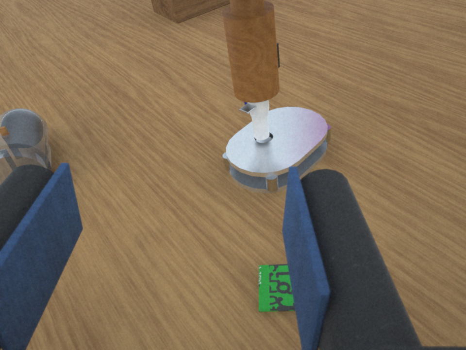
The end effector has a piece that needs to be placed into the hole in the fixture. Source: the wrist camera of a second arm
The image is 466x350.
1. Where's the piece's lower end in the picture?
(261, 135)
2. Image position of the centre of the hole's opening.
(263, 137)
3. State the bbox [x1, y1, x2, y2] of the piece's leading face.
[254, 131, 269, 140]
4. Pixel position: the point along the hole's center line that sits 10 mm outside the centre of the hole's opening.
(261, 118)
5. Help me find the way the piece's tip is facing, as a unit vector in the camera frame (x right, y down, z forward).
[0.13, 0.75, 0.65]
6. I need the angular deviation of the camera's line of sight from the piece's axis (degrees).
54°
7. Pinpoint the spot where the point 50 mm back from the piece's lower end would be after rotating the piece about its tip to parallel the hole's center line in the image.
(249, 25)
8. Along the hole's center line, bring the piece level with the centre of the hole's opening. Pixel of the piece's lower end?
(262, 138)
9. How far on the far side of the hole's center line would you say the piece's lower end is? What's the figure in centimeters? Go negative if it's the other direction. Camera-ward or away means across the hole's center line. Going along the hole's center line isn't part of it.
-0.1
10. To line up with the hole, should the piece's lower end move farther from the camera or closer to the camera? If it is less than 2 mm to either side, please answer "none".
none
